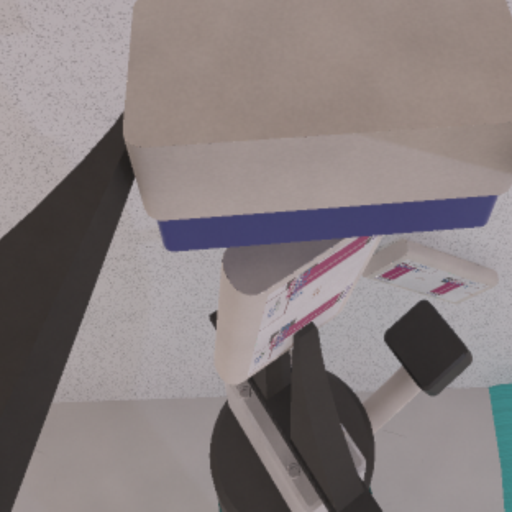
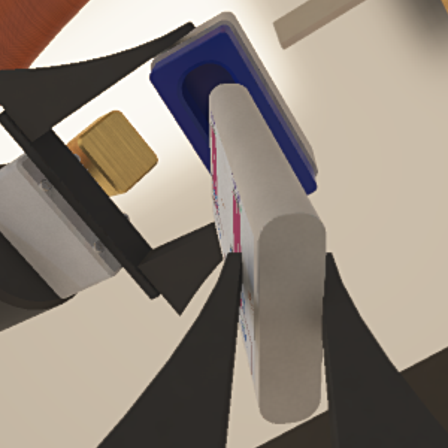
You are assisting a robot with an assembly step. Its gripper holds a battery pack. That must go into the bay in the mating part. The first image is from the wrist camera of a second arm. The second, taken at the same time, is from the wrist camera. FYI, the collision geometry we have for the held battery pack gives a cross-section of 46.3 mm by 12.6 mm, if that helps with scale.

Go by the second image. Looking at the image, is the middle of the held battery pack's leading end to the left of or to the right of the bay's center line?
Left

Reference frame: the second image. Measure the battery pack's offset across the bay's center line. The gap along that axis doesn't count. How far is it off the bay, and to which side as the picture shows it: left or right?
1 mm to the left

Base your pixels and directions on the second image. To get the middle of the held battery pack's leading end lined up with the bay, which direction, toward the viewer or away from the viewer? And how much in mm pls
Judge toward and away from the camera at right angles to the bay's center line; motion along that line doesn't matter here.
1 mm toward

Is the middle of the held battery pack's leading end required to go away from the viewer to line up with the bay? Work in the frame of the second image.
No

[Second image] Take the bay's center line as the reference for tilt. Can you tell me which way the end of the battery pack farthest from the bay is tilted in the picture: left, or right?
Right

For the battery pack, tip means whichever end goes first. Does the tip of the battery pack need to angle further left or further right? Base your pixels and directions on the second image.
Further right

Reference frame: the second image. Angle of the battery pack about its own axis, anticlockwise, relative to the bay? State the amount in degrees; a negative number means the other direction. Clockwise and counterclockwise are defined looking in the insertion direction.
-30

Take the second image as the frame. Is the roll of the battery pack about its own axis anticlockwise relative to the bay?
No

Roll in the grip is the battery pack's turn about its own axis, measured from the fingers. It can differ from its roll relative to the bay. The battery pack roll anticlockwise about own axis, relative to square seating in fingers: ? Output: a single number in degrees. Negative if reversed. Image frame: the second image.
0
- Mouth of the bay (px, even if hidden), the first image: [321, 172]
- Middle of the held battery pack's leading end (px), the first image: [318, 222]
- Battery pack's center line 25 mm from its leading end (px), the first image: [305, 259]
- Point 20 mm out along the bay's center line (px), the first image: [319, 219]
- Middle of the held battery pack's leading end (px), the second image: [230, 155]
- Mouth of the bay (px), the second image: [235, 134]
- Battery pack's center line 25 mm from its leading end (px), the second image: [241, 186]
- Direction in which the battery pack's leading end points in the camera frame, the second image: [-0.20, -0.35, 0.91]
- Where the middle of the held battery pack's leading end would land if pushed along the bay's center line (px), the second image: [232, 137]
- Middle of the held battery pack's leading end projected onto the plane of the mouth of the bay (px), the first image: [320, 179]

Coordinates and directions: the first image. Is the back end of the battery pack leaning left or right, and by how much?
Left, 6°
